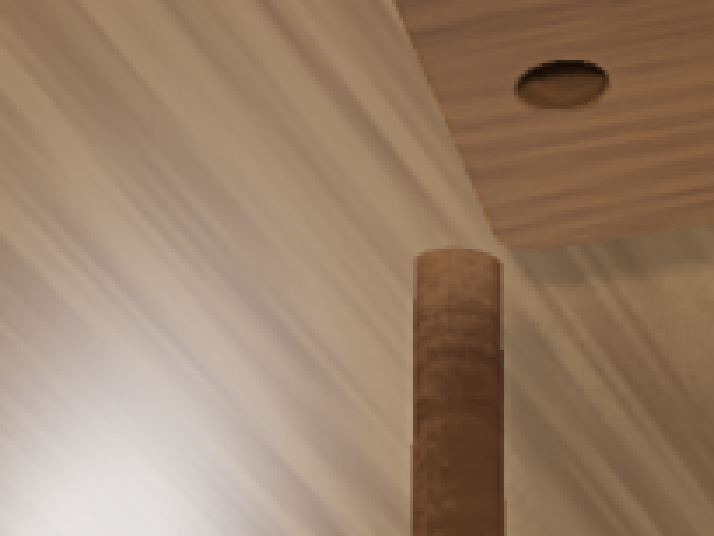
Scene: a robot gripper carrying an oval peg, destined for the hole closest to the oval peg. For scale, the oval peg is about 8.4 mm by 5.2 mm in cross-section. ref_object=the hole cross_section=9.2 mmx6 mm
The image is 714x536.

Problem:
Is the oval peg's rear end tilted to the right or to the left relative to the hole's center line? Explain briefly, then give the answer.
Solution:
Tip at (458, 264)
20 mm back along its center line: (458, 446)
If it were straight, that would be at (428, 425)
The difference has a component of 32.5 px to the right
At about 11.1 px/mm, that's 32.5 / 11.1 = 2.9 mm
Its rear end leans asin(2.9 / 20) = 8° that way, so its tip points to the left
Answer: Right
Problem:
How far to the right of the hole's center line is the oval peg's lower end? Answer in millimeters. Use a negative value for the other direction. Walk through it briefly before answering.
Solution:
Tip at (458, 264), hole at (562, 86)
Gap along the axis ≈ 19.6 mm
Pushed straight in, it lands at (484, 124)
Its miss has a component of 71.3 px to the left
Scale that way ≈ 10.04 px/mm
Offset = 71.3 / 10.04 = 7.1 mm
Answer: -7.1
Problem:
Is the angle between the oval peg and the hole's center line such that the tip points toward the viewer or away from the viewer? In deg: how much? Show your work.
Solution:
Tip at (458, 264)
20 mm back along its center line: (458, 446)
If it were straight, that would be at (428, 425)
The difference has a component of 19.2 px away from the viewer
At about 6.96 px/mm, that's 19.2 / 6.96 = 2.8 mm
Its rear end leans asin(2.8 / 20) = 8° that way, so its tip points toward the viewer
Answer: Toward, 8°
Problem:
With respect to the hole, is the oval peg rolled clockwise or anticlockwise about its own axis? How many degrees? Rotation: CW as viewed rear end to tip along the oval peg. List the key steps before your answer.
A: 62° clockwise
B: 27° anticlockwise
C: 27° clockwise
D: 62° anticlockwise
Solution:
Across its tip, its midline runs from (414, 260) to (501, 267)
Matched to the hole, that would run from (417, 272) to (499, 255)
So it's rolled about 27° clockwise
Answer: C
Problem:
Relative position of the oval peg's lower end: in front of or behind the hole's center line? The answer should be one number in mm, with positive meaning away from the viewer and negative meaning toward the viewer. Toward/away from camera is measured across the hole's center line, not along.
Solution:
6.4
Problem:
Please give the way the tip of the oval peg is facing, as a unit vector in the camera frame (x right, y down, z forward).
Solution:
[0.00, -0.91, 0.42]
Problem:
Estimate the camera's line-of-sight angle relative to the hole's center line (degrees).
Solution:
41°
